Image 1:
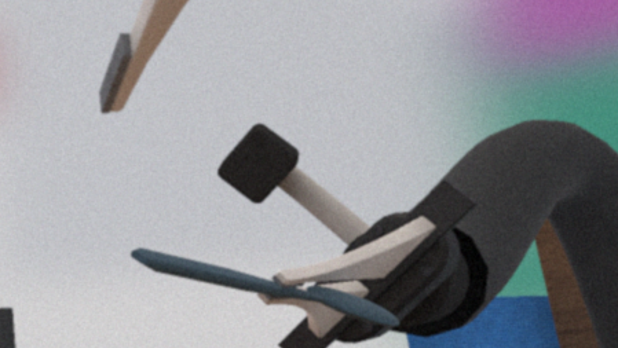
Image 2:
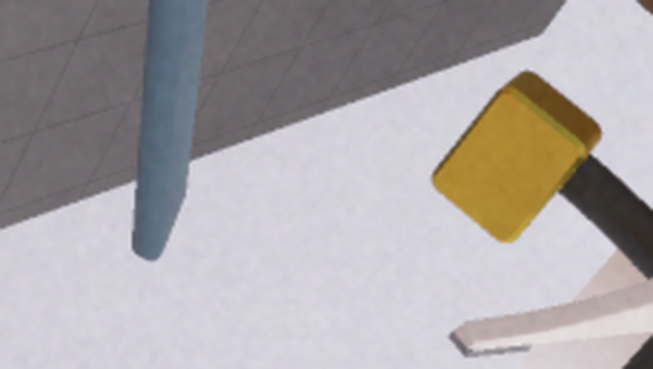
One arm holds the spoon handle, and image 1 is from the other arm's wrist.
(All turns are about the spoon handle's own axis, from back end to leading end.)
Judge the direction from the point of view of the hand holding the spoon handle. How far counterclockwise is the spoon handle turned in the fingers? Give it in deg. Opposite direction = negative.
-17

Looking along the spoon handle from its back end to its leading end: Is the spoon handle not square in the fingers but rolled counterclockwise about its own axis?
No

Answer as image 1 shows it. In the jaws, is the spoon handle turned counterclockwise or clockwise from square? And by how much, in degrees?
17° counterclockwise
